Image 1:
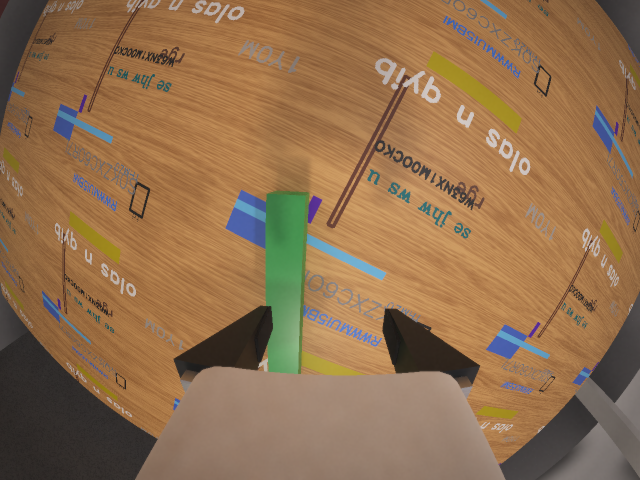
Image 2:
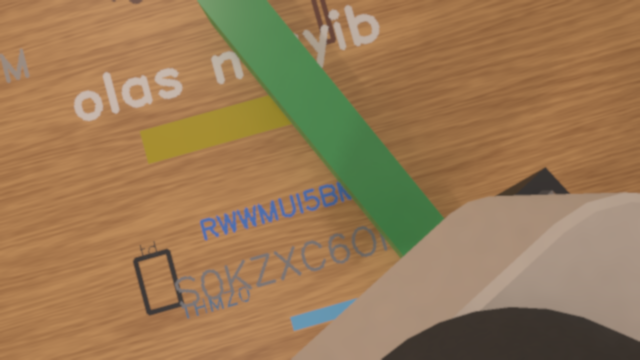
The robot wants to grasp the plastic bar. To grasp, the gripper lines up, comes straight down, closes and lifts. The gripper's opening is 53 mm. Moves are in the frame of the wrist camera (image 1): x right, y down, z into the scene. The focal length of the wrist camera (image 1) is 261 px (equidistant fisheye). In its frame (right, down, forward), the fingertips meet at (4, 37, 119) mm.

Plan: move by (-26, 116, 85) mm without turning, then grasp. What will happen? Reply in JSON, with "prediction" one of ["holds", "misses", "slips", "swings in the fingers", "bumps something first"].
{"prediction": "holds"}

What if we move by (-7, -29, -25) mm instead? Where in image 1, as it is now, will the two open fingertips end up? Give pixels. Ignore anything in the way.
(240, 260) and (383, 263)

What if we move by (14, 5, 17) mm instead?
(304, 317) and (400, 317)
